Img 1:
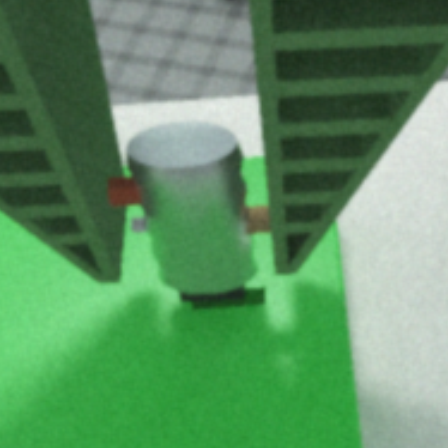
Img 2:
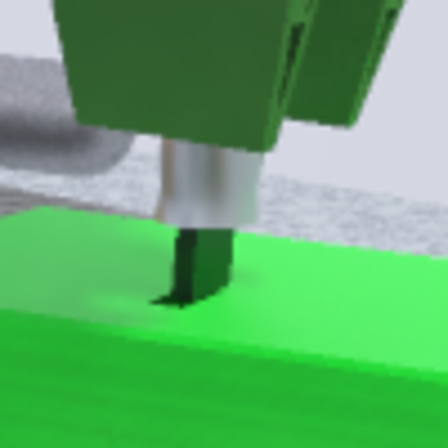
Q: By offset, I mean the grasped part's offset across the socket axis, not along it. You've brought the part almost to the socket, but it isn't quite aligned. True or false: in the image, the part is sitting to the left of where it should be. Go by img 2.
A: False
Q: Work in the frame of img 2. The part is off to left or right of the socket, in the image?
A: Right
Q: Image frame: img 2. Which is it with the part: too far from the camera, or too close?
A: Too far from the camera, 1.7 mm.
